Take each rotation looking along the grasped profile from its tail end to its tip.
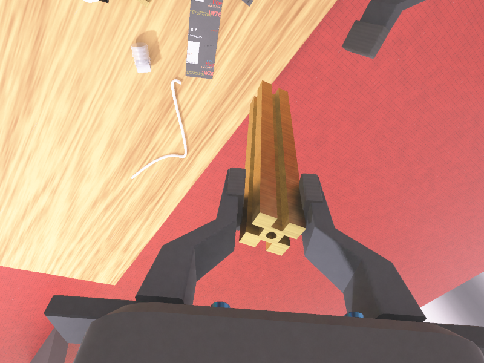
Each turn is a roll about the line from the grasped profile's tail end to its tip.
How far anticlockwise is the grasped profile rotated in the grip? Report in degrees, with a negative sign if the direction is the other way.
-20
